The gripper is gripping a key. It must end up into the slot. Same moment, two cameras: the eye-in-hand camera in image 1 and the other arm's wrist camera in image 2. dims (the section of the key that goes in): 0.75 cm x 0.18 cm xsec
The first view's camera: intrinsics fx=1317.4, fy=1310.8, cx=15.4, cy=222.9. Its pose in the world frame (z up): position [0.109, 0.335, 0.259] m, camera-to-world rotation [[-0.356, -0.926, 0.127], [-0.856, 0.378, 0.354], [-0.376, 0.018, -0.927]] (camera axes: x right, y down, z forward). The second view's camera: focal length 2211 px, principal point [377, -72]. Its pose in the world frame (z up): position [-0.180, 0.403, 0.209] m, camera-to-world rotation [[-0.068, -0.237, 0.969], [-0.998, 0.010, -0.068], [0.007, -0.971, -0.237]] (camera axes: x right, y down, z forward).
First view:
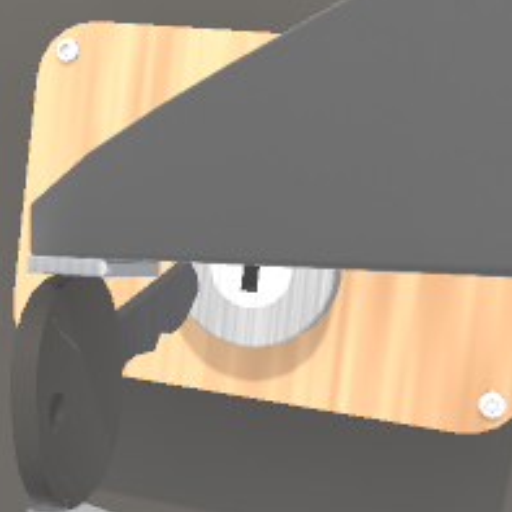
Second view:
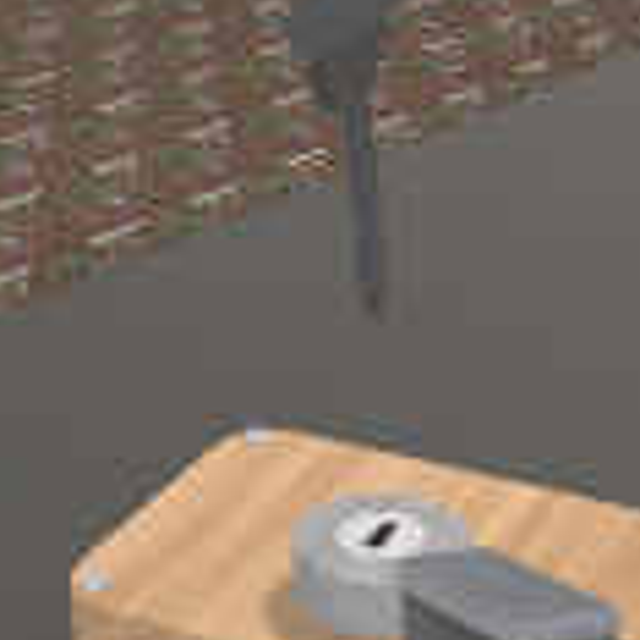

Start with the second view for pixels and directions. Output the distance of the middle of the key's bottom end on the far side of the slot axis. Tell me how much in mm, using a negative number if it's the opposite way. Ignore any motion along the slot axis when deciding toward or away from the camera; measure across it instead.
-0.3

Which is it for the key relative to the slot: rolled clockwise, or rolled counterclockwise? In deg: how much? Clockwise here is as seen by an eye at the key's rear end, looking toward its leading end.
counterclockwise, 7 degrees

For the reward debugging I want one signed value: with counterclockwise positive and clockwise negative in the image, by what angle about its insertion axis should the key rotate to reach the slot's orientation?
-7°

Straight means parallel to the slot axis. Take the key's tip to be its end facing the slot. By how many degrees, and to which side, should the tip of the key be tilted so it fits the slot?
5° to the left

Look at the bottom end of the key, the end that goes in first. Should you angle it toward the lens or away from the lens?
toward

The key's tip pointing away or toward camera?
away
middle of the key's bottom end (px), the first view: [191, 283]
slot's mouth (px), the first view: [251, 266]
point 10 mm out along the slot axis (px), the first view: [238, 269]
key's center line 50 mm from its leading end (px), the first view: [56, 399]
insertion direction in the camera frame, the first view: [0.38, -0.02, 0.93]
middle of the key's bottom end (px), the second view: [376, 311]
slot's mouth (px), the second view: [381, 535]
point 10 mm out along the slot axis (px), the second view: [382, 472]
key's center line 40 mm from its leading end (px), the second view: [350, 60]
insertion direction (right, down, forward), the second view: [-0.01, 0.97, 0.24]
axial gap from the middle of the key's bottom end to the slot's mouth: 35.4 mm
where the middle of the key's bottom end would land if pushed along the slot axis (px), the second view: [374, 536]
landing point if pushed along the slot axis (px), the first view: [246, 270]

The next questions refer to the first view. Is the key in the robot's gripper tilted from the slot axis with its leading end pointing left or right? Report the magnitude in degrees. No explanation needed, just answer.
right, 2 degrees
